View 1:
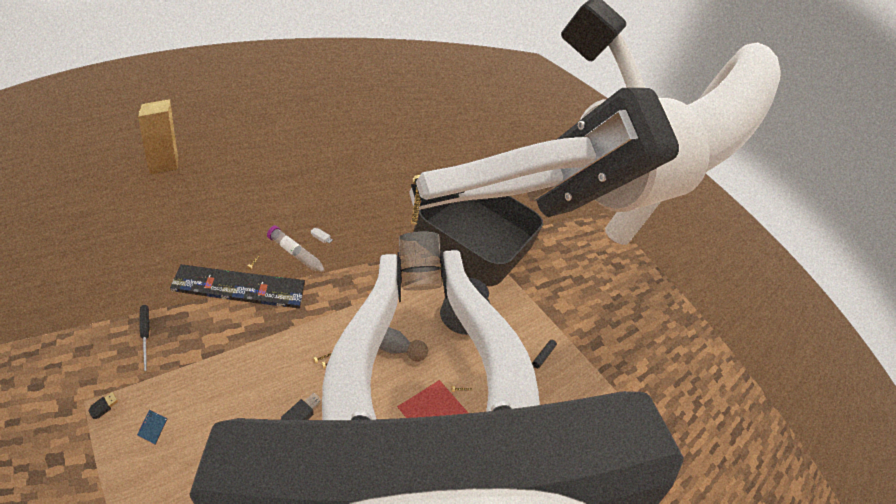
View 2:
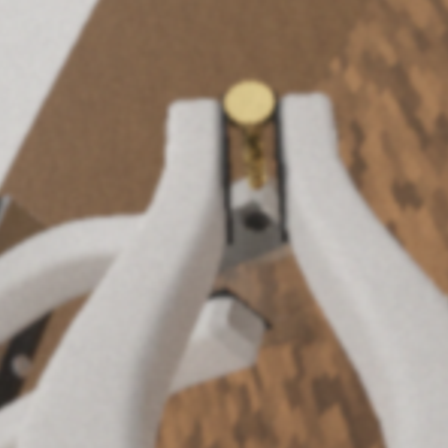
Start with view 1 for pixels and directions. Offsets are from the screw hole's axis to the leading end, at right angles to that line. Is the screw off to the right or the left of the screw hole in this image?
The left

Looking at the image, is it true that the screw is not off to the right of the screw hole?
Yes

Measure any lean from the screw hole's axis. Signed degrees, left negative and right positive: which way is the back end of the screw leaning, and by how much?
+12°
